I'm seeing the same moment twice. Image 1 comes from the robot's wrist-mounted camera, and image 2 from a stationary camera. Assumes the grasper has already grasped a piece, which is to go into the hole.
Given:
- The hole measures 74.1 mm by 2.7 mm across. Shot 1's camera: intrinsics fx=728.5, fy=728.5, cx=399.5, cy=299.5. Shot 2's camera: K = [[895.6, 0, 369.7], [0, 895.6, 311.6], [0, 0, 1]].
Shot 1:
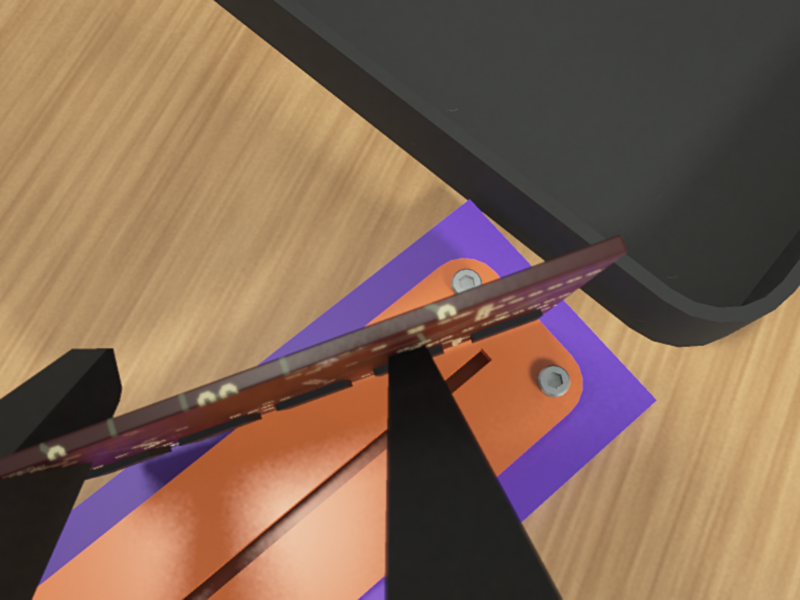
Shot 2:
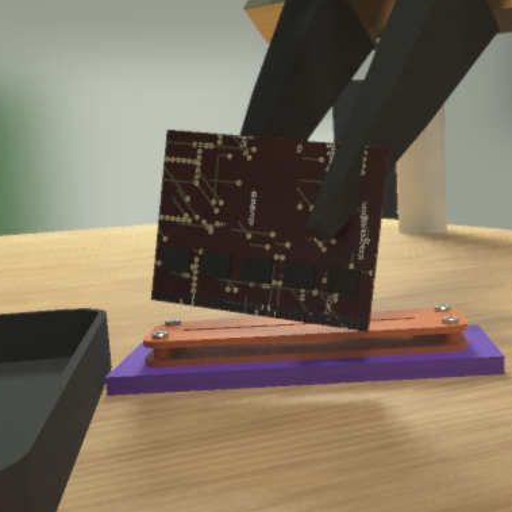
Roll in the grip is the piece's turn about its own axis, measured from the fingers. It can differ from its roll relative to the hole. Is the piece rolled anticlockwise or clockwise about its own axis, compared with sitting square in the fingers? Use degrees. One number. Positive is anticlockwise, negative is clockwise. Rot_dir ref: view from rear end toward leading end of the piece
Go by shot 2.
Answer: 19
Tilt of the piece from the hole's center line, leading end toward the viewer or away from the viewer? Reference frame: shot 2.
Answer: toward
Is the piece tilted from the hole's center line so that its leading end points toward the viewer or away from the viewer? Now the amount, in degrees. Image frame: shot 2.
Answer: toward, 4 degrees
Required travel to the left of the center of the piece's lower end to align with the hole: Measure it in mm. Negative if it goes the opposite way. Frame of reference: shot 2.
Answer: -13.5
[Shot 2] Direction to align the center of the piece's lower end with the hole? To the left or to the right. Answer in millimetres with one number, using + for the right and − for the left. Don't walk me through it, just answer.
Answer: 13.5
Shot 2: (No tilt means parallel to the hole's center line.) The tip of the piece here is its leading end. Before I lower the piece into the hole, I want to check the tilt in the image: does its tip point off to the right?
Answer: No
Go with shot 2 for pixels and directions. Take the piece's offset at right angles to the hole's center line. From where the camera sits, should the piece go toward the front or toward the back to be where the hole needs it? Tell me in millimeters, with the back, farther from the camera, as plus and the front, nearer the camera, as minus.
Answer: +10.8 mm
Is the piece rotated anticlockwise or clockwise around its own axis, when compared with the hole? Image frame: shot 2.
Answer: clockwise
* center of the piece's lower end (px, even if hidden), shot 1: (325, 386)
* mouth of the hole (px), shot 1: (312, 500)
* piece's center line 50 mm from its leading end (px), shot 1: (229, 390)
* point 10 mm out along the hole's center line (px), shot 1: (304, 498)
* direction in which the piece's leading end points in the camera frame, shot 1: [0.07, 0.11, 0.99]
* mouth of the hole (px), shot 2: (299, 324)
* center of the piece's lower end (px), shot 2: (255, 315)
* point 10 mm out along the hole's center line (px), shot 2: (297, 293)
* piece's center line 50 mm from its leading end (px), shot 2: (272, 151)
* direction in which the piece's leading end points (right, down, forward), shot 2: [-0.11, 0.99, 0.08]
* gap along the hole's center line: 5.6 mm
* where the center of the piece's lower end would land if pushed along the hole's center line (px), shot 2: (257, 333)
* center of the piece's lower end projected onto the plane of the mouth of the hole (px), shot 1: (329, 392)
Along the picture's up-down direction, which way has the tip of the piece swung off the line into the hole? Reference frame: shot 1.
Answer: Upward
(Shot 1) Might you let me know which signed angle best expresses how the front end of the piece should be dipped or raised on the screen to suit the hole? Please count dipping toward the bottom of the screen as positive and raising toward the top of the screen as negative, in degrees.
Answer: +10°
